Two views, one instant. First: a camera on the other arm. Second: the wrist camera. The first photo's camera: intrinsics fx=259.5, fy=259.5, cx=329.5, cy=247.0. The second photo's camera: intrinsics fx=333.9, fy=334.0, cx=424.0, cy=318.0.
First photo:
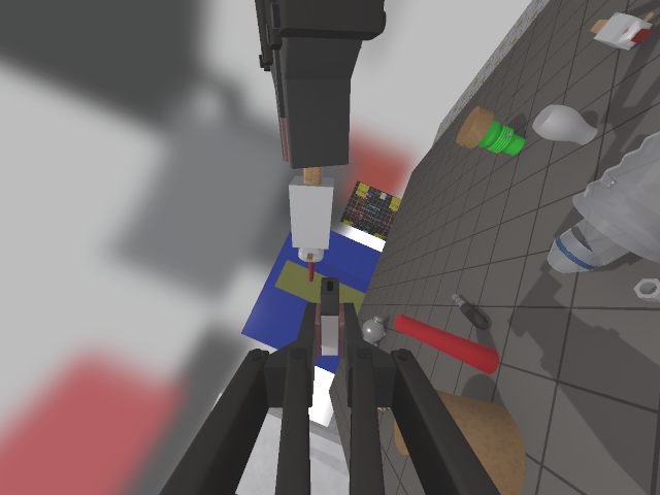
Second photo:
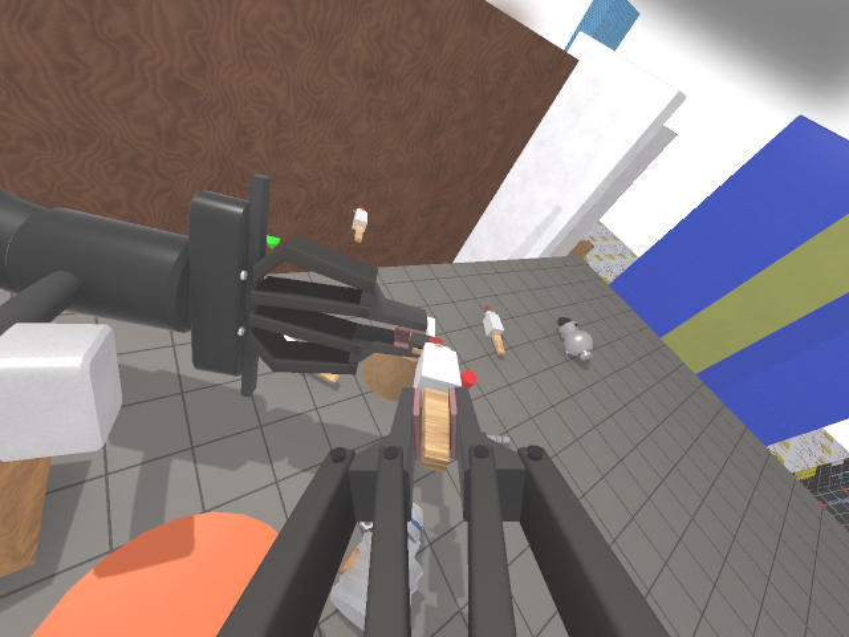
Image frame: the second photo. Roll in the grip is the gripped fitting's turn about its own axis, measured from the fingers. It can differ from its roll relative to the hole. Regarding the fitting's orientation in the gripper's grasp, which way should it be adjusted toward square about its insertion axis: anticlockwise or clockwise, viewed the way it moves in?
Anticlockwise
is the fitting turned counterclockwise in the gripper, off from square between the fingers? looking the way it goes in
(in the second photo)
no
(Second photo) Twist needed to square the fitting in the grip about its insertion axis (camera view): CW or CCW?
CCW
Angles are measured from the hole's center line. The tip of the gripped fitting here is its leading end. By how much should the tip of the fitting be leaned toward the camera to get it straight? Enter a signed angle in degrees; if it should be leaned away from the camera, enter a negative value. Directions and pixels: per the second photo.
-3°
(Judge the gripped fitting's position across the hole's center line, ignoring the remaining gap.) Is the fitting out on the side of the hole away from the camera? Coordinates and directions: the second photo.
No
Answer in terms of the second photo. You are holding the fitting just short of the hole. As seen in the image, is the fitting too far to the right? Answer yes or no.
Yes
